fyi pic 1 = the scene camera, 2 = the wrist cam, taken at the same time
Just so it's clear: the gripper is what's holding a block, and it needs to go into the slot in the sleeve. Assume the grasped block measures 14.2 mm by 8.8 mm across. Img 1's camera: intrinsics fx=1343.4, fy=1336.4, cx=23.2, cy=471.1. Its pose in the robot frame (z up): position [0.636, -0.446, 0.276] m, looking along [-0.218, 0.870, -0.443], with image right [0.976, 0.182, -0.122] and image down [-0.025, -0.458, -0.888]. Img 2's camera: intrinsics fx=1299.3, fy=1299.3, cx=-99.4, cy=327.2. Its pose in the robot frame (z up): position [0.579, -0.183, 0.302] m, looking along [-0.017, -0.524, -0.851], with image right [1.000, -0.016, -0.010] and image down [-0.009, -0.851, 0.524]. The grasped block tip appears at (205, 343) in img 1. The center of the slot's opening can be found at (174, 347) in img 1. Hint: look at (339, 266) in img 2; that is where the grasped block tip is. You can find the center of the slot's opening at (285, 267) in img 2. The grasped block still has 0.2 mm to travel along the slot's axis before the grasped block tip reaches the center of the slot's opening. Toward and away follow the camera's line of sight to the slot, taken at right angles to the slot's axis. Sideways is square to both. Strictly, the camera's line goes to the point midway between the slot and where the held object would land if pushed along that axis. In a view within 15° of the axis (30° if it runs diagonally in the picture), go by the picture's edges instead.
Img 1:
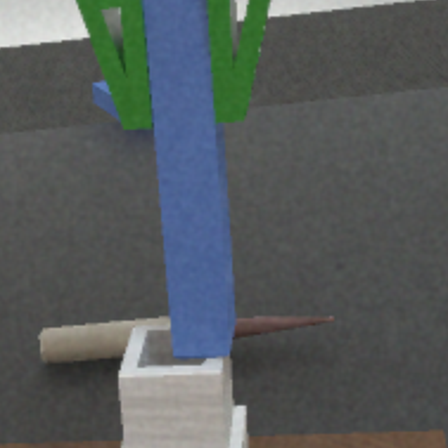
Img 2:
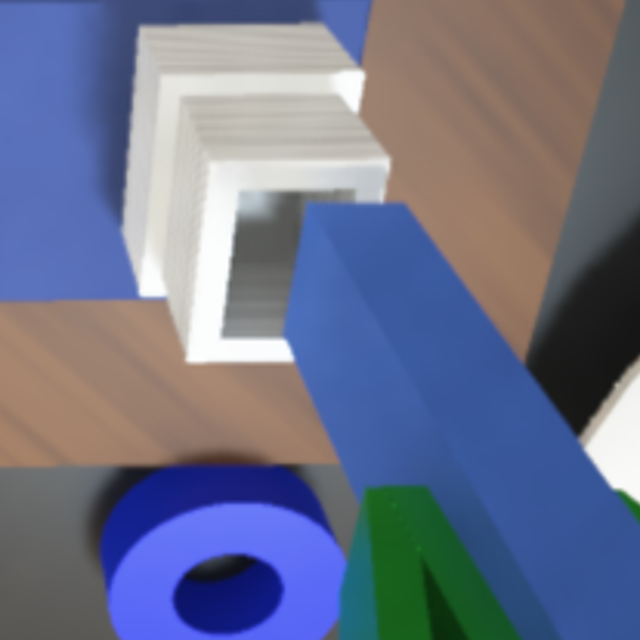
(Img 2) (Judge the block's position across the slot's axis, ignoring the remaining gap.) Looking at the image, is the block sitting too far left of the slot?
No

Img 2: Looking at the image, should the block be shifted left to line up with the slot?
Yes

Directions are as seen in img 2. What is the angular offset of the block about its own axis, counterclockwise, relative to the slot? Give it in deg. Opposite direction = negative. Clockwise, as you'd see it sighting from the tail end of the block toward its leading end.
-1
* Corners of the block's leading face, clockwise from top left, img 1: (187, 331), (230, 329), (224, 357), (179, 359)
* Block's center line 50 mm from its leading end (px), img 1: (182, 24)
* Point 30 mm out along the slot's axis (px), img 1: (160, 165)
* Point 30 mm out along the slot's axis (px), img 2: (383, 462)
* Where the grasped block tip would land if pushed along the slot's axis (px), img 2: (338, 265)
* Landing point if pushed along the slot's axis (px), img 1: (205, 345)

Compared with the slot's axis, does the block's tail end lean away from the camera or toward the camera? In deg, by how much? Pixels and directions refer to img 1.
Away, 1 deg
